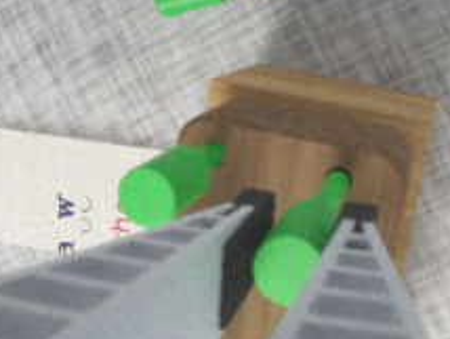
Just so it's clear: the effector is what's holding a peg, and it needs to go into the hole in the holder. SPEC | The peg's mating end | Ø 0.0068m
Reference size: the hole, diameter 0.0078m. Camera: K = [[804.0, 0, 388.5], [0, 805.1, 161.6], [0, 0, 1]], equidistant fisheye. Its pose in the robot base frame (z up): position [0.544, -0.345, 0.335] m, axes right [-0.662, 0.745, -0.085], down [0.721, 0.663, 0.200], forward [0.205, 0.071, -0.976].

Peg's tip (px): (337, 182)
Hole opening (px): (338, 180)
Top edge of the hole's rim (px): (337, 167)
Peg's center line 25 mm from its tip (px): (325, 204)
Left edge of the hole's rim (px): (324, 180)
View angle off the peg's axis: 15.1°
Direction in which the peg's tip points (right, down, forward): [0.06, -0.20, 0.98]
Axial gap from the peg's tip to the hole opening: 3 mm
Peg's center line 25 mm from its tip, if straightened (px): (323, 204)
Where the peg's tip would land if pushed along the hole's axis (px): (338, 180)
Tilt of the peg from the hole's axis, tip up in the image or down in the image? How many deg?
0.1° up
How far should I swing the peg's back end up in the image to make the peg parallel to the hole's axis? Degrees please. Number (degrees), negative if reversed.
0.1
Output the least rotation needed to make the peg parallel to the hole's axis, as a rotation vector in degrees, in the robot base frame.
[1, 1, 0]
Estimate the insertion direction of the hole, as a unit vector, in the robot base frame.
[0.00, 0.00, -1.00]
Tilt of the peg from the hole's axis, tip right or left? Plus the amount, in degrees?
1.2° left
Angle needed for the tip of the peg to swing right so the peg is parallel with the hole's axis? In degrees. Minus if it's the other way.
1.2
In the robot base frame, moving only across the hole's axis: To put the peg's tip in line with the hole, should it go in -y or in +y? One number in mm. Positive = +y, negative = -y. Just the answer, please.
0
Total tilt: 1.2°
